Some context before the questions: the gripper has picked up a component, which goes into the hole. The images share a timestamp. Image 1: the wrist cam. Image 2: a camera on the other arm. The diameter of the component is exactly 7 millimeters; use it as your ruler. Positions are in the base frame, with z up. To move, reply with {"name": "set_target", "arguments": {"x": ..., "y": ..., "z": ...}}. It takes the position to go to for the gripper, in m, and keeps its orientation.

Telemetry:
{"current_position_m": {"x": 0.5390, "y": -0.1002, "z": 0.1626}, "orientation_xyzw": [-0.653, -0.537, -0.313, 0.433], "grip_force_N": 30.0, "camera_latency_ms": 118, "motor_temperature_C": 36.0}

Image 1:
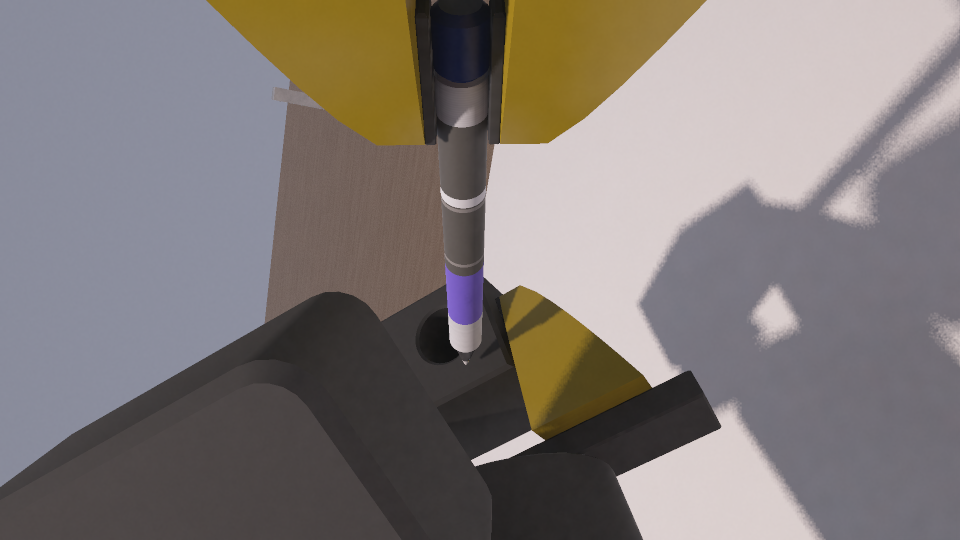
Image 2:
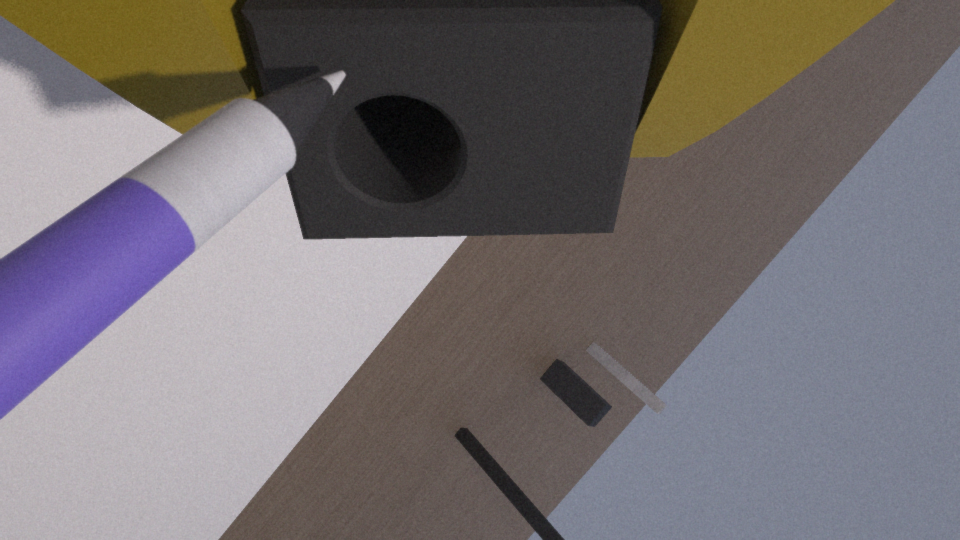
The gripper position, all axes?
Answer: {"x": 0.5390, "y": -0.1002, "z": 0.1626}
